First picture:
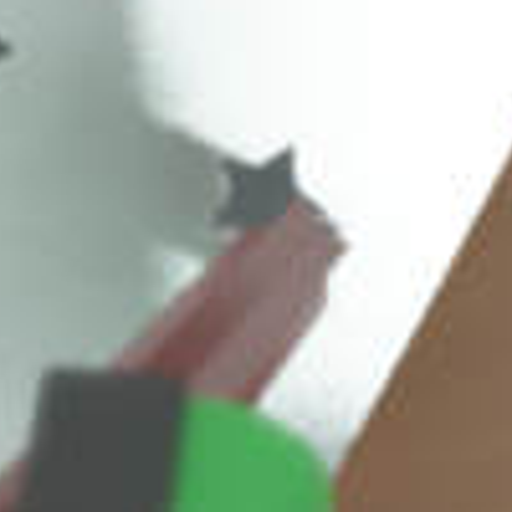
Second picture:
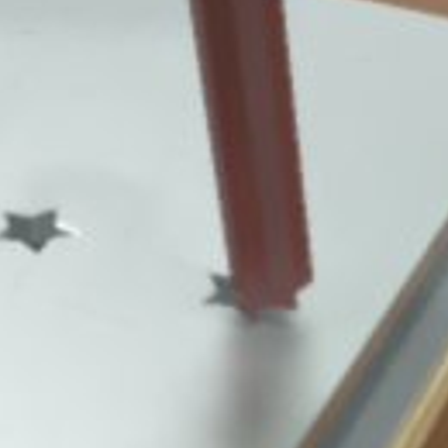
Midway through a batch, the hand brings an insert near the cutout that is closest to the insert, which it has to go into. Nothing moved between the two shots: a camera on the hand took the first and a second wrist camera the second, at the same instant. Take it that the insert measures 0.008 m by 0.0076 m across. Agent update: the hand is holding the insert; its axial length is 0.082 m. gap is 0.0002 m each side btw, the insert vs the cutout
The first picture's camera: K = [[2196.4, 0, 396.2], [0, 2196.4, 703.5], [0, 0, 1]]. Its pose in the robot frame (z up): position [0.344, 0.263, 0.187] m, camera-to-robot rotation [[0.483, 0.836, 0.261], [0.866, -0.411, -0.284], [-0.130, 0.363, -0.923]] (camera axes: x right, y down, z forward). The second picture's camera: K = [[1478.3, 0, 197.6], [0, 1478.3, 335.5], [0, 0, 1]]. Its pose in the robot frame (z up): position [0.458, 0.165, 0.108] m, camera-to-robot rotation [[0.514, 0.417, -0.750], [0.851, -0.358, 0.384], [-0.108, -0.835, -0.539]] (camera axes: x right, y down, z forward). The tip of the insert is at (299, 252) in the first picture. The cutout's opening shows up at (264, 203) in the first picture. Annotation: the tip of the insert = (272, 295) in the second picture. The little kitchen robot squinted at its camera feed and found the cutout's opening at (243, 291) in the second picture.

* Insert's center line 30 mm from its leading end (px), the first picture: (196, 373)
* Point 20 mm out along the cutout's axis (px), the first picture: (250, 277)
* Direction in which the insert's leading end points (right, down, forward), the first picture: [0.16, -0.42, 0.90]
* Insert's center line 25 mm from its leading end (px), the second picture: (241, 56)
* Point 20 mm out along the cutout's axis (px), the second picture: (256, 109)
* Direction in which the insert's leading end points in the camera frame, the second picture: [0.13, 0.80, 0.59]
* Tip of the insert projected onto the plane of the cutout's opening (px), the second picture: (271, 310)
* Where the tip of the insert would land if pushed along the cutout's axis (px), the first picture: (300, 246)

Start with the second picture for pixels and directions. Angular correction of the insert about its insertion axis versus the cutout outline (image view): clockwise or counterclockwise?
clockwise

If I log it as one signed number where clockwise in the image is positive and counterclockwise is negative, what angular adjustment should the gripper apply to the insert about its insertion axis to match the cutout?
23°

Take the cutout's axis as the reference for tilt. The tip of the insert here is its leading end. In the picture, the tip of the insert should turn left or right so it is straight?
left

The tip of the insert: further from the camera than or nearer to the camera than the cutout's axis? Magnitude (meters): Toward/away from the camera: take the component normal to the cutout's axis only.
Nearer, 0.0028 m

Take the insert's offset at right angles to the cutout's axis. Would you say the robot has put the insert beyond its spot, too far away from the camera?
No

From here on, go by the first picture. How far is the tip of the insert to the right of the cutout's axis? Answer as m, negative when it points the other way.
0.0025

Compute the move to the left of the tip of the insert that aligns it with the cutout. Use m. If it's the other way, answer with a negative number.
0.0025

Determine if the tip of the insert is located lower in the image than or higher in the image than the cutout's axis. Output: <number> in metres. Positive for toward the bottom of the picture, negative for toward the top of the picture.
0.0030

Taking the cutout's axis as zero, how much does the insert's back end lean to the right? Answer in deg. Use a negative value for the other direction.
-10

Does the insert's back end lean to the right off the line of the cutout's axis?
No
